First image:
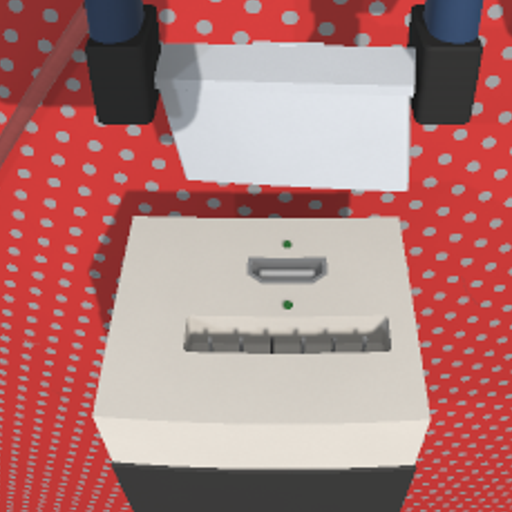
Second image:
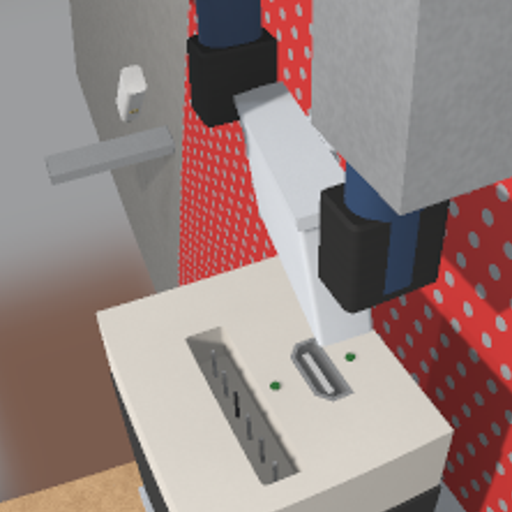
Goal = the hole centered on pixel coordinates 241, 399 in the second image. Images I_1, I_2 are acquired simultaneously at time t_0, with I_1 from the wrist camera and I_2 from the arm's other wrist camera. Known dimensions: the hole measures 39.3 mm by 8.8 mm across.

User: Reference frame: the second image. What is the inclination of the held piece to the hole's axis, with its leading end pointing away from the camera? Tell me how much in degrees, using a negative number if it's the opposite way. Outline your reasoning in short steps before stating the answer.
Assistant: Leading end at x=309, y=264
20 mm back along its center line: x=291, y=162
If it were straight, that would be at x=310, y=165
The difference has a component of 4.8 px away from the camera
At about 3.79 px/mm, that's 4.8 / 3.79 = 1.3 mm
Its rear end leans asin(1.3 / 20) = 4° that way, so its leading end points toward the camera
Final answer: -4
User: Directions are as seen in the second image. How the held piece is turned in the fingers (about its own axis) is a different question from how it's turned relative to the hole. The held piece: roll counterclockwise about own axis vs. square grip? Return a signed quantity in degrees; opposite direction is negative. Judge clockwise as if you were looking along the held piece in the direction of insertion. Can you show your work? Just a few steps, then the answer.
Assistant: Across its leading end, its midline runs from x=285, y=271 to x=333, y=257
Square in the fingers, that would run from x=286, y=274 to x=332, y=254
So it's rolled about 10° clockwise
Final answer: -10
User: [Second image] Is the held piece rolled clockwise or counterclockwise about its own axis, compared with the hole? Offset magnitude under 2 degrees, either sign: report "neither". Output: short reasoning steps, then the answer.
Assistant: Across its leading end, its midline runs from x=285, y=271 to x=333, y=257
Matched to the hole, that would run from x=286, y=274 to x=332, y=254
So it's rolled about 10° clockwise
Final answer: clockwise
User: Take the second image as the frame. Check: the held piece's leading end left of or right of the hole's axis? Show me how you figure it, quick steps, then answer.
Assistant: Leading end at x=309, y=264, hole at x=241, y=399
Gap along the axis ≈ 30.9 mm
Pushed straight in, it lands at x=308, y=381
Its miss has a component of 68.0 px right
Scale that way ≈ 5.2 px/mm
Offset = 68.0 / 5.2 = 13.1 mm
Final answer: right
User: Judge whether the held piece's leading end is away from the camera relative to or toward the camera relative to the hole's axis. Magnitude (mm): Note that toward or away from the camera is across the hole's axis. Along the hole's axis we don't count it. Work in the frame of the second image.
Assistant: away, 3.9 mm
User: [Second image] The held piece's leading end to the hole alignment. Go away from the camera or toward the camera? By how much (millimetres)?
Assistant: toward, 3.9 mm
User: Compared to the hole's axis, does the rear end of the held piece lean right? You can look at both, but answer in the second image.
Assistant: no
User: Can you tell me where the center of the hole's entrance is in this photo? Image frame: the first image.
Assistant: x=287, y=334
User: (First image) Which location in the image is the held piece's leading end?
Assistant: x=297, y=169
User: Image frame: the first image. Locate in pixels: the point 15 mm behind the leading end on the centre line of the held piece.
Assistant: x=287, y=106
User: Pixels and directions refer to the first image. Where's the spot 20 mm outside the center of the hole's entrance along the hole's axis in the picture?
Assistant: x=288, y=268
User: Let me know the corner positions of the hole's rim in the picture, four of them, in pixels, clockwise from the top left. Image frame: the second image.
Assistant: x=184, y=338, x=223, y=324, x=308, y=468, x=263, y=487
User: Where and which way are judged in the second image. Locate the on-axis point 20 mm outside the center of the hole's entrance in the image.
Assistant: x=234, y=329
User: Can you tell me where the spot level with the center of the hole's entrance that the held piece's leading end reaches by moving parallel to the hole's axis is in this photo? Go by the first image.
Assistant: x=295, y=281
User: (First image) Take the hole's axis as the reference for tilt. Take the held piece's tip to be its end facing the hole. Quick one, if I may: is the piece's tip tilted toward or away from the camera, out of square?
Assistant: Away
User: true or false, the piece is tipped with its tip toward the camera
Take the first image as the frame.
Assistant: false
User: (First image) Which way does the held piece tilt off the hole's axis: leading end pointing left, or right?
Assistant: right
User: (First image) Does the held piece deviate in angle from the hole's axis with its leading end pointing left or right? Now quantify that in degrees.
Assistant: right, 6 degrees
